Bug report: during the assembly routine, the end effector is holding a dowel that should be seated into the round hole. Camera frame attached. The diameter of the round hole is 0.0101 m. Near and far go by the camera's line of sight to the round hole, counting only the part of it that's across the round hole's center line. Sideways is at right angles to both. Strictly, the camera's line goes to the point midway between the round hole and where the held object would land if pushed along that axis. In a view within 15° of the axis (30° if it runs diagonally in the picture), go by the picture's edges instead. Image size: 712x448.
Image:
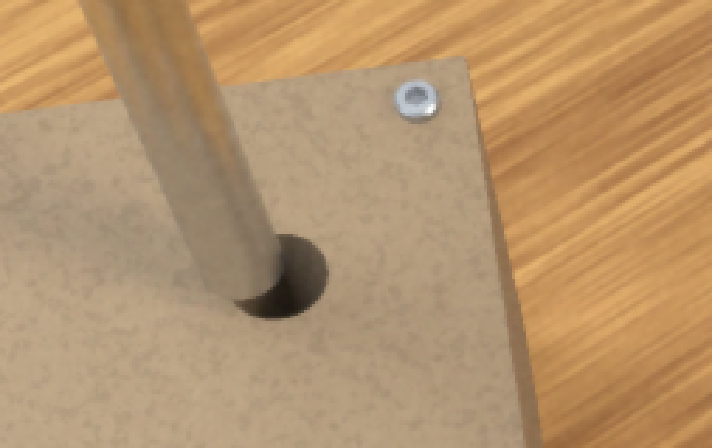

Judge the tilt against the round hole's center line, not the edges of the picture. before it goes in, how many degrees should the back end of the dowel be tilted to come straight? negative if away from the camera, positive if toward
+5°
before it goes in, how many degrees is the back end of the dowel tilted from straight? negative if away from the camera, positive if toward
-5°
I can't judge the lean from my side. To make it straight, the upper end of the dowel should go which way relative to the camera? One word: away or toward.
toward
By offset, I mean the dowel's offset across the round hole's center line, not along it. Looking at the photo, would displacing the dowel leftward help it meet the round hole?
No
